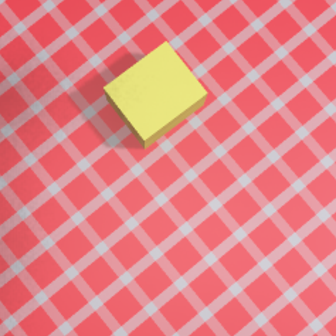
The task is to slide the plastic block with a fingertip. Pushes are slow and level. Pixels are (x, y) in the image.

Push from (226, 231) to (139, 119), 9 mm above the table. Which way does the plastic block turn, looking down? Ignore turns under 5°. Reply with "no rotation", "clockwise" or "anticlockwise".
clockwise
